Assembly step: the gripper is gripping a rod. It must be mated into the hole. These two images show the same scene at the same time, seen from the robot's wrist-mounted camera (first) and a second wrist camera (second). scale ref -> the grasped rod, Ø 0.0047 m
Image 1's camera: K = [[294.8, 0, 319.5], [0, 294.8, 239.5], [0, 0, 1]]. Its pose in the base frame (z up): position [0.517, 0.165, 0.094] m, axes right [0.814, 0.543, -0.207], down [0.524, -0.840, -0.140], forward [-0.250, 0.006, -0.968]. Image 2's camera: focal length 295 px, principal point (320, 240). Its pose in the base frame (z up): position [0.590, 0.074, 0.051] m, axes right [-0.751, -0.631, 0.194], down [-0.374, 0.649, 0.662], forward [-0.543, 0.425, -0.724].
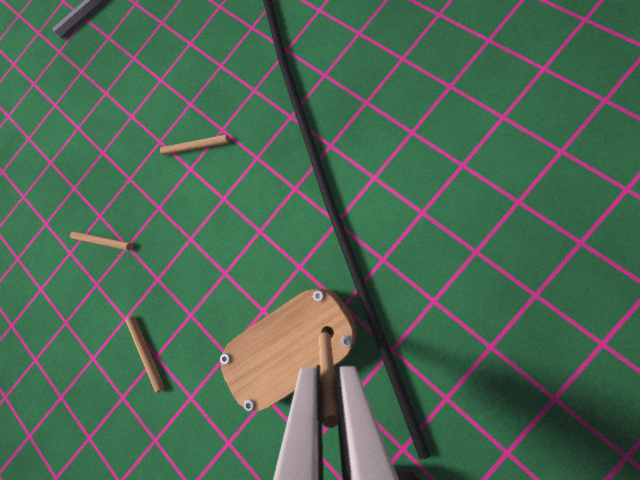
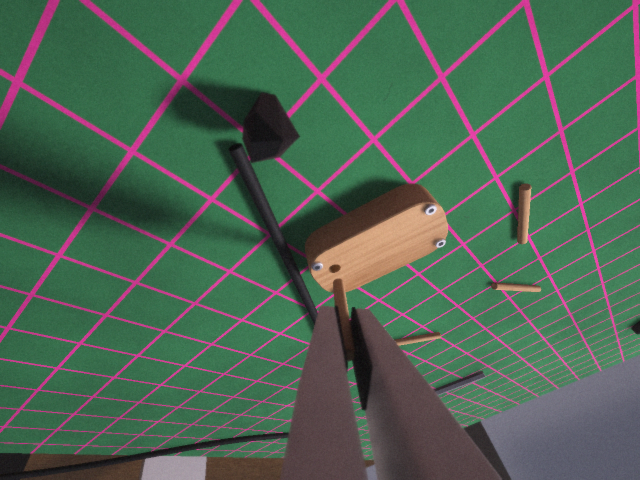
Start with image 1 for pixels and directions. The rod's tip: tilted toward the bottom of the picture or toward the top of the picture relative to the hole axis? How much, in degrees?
Up, 19.6°

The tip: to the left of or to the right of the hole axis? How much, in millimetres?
Right, 0.5 mm
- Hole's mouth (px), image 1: (327, 332)
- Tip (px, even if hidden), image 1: (324, 337)
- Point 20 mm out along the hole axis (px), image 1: (317, 341)
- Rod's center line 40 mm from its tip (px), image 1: (330, 414)
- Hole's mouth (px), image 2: (334, 268)
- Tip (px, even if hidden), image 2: (338, 282)
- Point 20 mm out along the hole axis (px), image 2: (346, 305)
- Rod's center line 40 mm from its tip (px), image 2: (346, 350)
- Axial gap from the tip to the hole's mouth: 8.4 mm
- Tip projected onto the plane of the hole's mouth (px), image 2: (333, 268)
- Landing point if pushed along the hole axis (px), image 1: (328, 333)
